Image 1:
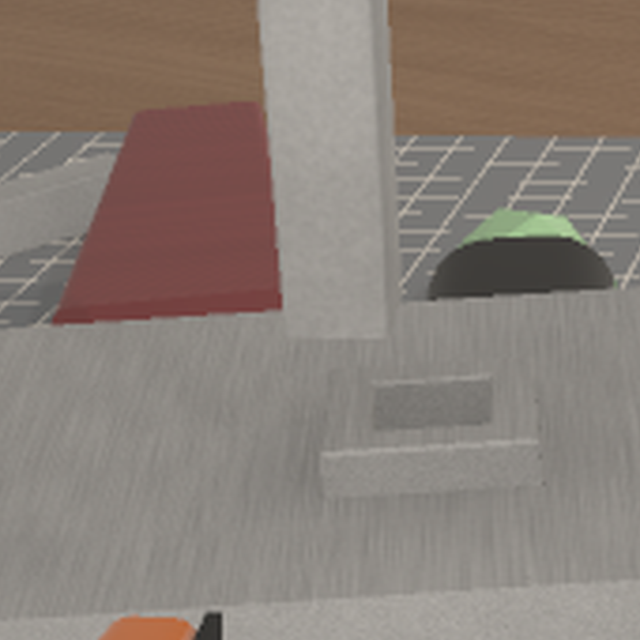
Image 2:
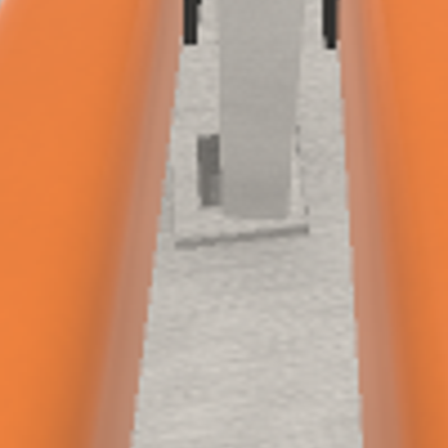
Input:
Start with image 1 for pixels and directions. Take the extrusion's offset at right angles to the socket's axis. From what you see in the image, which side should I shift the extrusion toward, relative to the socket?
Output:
The right
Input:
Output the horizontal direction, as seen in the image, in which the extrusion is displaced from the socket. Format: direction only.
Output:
left
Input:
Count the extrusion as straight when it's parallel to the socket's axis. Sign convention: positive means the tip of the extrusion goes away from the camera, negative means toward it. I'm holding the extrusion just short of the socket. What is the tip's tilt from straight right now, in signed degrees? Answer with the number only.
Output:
6
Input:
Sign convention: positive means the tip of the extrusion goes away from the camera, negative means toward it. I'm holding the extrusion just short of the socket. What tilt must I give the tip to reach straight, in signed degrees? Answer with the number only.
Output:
-6
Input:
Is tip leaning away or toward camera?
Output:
away
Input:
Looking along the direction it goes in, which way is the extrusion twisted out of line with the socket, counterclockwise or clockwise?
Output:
It's twisted 7° clockwise out of line.
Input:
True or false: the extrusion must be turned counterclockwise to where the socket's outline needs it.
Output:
True
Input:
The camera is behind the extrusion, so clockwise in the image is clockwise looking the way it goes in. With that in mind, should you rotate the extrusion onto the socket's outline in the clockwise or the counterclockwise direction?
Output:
Rotate it in the counterclockwise direction.
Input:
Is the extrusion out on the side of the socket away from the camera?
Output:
No
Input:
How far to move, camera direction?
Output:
3.3 mm away from the camera.
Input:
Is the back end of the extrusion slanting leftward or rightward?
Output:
It slants rightward.
